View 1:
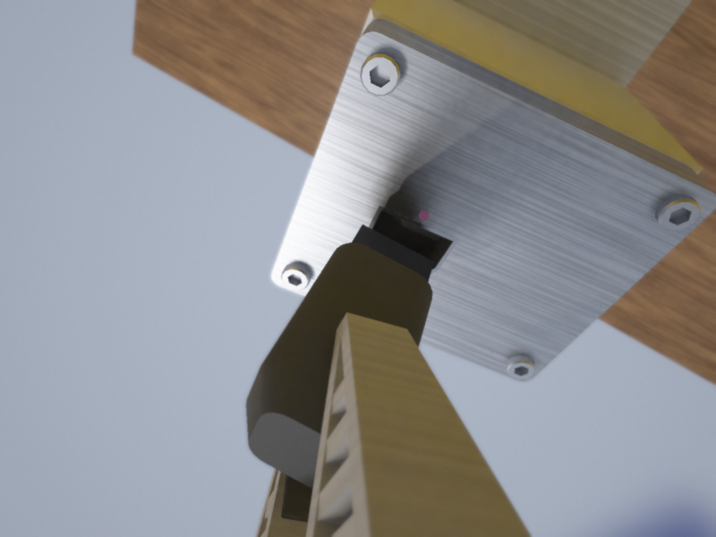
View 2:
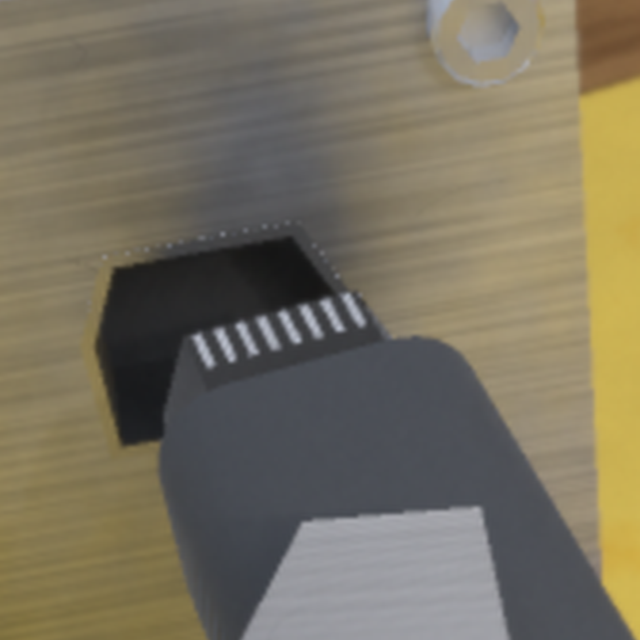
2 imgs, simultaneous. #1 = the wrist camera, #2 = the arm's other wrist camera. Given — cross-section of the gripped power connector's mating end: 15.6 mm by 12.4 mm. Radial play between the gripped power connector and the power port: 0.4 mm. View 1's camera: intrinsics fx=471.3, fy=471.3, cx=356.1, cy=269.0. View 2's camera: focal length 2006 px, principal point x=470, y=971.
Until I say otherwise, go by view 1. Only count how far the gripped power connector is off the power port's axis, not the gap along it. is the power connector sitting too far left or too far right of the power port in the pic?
too far left
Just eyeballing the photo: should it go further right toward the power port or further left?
It should go further right.
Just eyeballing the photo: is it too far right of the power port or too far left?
It's too far left.
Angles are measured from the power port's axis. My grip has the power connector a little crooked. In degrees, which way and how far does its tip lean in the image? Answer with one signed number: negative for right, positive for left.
-8.5°
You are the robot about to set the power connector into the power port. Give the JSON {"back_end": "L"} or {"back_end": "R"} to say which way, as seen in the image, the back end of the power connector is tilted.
{"back_end": "L"}
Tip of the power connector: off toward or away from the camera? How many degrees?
Away, 2.9°
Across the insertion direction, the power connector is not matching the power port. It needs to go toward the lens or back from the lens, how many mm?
Back from the lens, 0.8 mm.
